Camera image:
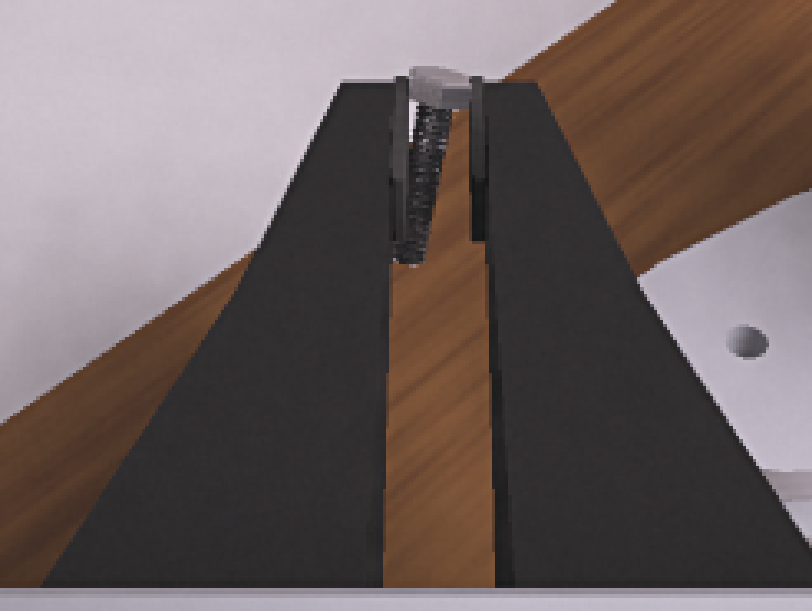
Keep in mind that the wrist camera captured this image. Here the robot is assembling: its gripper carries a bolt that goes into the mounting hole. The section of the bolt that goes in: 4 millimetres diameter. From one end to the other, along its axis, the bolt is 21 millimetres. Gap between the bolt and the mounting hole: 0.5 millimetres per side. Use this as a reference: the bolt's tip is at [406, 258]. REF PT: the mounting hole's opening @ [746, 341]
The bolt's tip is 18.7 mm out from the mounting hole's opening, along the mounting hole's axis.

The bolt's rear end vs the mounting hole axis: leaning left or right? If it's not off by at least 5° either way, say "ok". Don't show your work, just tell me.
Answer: Right
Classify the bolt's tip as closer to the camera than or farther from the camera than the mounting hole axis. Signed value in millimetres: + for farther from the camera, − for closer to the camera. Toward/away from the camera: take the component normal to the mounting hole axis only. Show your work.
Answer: Tip at [406, 258], mounting hole at [746, 341]
Gap along the axis ≈ 18.7 mm
Pushed straight in, it lands at [413, 373]
Its miss has a component of 56.6 px closer to the camera
Scale that way ≈ 6.63 px/mm
Offset = 56.6 / 6.63 = 8.5 mm
So: -8.5
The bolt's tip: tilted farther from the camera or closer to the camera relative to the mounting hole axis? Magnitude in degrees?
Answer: Closer, 26°
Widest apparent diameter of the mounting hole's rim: 44 px
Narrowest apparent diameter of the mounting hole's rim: 32 px
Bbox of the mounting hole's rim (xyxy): [724, 325, 768, 358]
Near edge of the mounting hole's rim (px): [747, 358]
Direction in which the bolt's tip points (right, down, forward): [-0.18, 0.95, 0.26]
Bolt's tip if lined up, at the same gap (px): [765, 226]
